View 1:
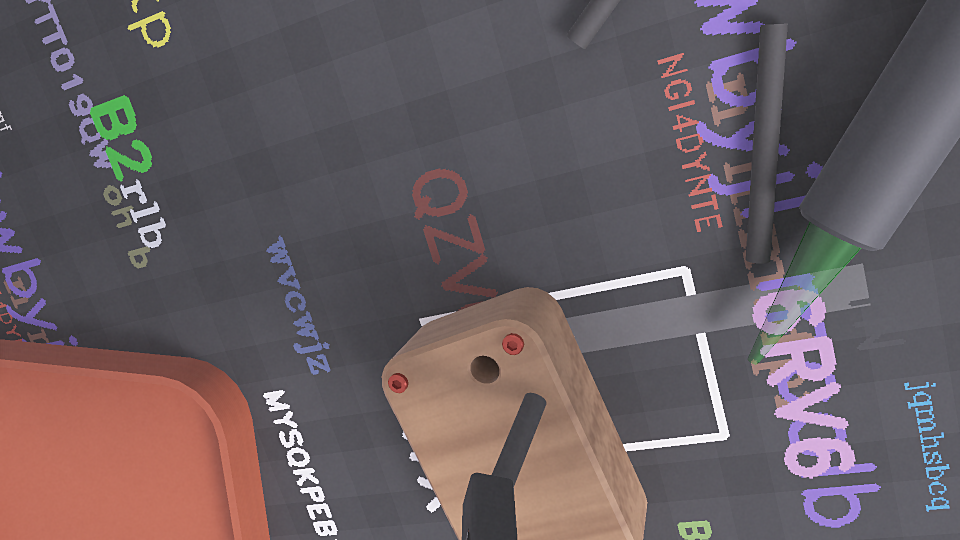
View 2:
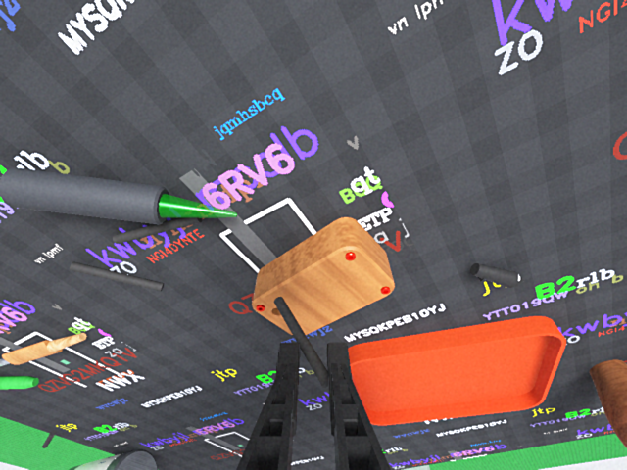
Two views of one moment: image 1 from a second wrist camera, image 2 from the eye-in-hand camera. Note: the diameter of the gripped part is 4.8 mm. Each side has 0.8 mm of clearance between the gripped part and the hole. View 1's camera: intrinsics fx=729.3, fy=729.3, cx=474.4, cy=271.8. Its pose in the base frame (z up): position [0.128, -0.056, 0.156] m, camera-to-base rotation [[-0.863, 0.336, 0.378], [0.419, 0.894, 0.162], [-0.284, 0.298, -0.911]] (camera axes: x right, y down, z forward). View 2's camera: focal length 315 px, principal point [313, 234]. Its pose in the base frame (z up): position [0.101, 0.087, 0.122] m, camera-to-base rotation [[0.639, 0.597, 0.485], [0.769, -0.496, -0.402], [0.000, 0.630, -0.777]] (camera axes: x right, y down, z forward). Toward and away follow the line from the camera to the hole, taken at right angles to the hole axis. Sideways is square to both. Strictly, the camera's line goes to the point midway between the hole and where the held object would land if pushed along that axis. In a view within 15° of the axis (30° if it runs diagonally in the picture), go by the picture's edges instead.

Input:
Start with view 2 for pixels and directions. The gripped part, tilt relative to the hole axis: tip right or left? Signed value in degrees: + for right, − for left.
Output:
-29.1
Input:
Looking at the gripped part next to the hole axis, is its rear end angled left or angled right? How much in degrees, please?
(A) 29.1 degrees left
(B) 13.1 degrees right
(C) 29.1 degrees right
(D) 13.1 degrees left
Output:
C
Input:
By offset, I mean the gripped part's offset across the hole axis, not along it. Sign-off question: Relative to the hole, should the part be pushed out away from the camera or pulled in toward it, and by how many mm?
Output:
Out away from the camera, 12.2 mm
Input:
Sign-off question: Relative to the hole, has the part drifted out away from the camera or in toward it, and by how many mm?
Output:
In toward the camera, 12.2 mm
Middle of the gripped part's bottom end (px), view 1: [535, 399]
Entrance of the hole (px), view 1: [484, 370]
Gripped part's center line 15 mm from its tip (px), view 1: [510, 462]
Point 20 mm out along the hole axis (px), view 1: [454, 416]
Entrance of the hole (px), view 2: [277, 312]
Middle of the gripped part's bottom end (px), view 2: [278, 300]
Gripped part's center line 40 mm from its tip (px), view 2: [320, 370]
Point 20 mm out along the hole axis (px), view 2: [274, 348]
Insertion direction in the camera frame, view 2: [0.00, -0.63, 0.78]
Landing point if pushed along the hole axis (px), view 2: [278, 297]
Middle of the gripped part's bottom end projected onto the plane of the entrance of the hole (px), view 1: [537, 395]
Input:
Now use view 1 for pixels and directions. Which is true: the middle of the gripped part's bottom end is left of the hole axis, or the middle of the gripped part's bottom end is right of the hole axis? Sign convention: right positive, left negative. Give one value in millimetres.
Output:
+12.2
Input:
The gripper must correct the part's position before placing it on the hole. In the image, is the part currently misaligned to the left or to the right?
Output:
To the right
